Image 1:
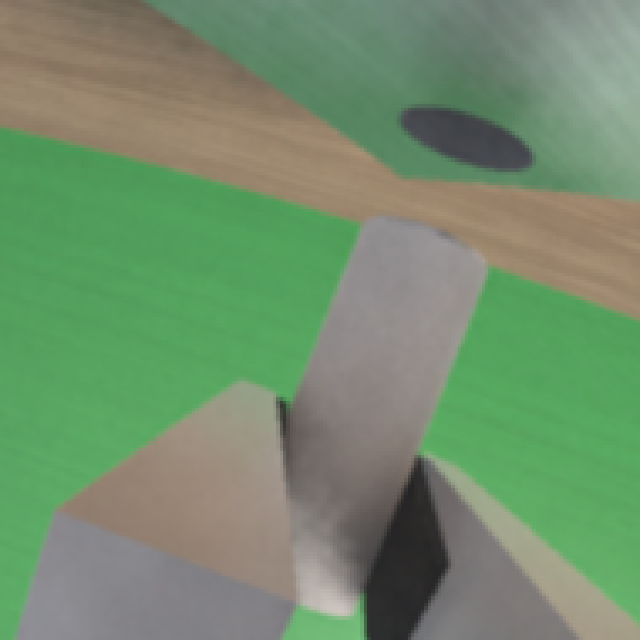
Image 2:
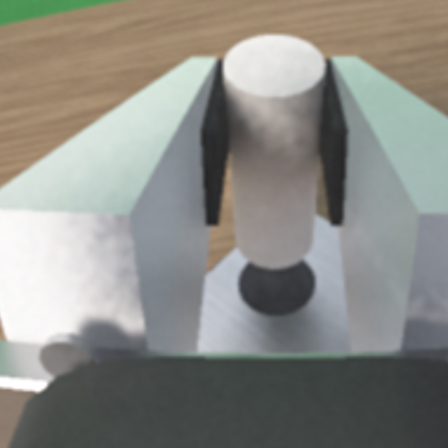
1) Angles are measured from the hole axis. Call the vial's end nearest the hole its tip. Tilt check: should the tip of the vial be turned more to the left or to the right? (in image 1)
left

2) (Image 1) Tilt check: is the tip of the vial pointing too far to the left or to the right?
right

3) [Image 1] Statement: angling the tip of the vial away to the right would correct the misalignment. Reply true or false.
false

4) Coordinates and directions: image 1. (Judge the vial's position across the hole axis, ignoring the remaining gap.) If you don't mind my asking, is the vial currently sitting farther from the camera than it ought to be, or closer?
farther

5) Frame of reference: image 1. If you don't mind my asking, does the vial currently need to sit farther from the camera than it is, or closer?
closer

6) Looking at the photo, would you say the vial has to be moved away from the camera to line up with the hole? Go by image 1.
No
